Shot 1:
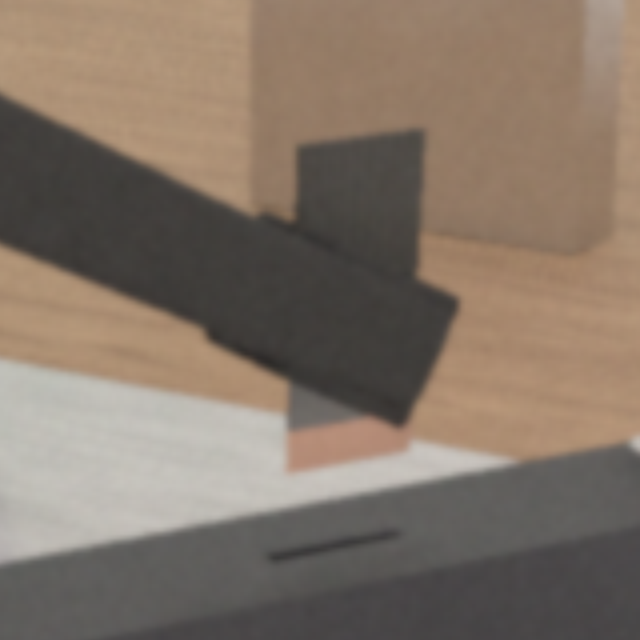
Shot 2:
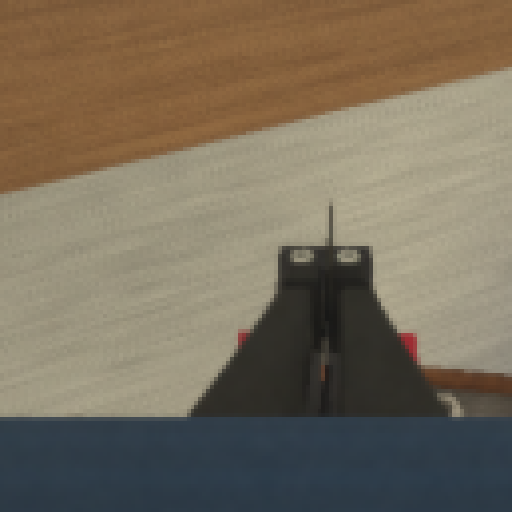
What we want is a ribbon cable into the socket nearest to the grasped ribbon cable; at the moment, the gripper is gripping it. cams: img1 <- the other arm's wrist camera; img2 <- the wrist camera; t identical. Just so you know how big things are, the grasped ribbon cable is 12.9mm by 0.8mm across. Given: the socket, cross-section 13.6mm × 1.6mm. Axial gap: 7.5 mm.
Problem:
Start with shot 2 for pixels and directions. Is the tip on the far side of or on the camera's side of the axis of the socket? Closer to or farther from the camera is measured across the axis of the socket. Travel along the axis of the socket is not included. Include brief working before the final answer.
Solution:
Shot 2: tip at [323, 356], socket at [326, 391]
Shot 1: tip at [348, 461], socket at [335, 544]
Let g be the gap along the axis, d the offset away from shot 2's camera, and s the offset to the right in shot 2
s ≈ -0.5 mm
In shot 2 it looks 6.4 mm out along the axis: 0.7 g + 0.71 d = 6.4
In shot 1 it looks 1.1 mm across the axis (right is positive): 0.84 d + 0.55 s = 1.1
Solving: g = 7.5 mm, d = 1.6 mm
So: Far side

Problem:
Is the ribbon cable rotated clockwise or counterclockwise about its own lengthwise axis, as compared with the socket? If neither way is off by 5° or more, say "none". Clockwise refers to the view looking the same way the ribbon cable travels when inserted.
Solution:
none

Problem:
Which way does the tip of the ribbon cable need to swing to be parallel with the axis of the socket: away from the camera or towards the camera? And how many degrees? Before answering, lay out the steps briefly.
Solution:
Tip at [323, 356]
20 mm back along its center line: [328, 271]
If it were straight, that would be at [322, 270]
The difference has a component of 0.3 px towards the camera
At about 3.63 px/mm, that's 0.3 / 3.63 = 0.1 mm
Its rear end leans asin(0.1 / 20) = 0° that way
So: 0°

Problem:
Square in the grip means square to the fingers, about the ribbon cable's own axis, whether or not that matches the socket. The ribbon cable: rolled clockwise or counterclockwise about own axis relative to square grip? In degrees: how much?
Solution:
0°

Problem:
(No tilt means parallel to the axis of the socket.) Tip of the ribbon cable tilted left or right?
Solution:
Left

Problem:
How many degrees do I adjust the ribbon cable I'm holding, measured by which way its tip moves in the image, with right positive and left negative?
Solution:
3°
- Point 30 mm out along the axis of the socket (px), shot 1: [339, 220]
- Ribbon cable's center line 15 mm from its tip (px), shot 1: [355, 302]
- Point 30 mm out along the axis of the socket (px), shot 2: [325, 265]
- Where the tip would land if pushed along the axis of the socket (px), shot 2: [323, 385]
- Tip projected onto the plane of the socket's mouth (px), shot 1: [347, 539]

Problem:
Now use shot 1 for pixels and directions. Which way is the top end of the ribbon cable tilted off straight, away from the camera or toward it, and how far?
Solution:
Toward the camera, 3 degrees

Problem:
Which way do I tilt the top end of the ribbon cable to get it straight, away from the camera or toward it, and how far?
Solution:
Away from the camera, 3 degrees
